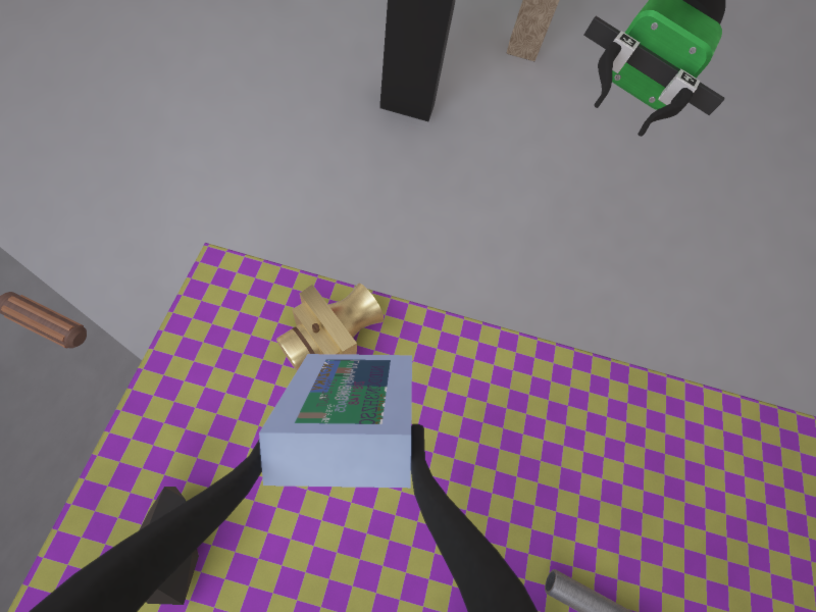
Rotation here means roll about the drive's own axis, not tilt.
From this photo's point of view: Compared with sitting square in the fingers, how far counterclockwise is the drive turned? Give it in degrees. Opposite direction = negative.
0
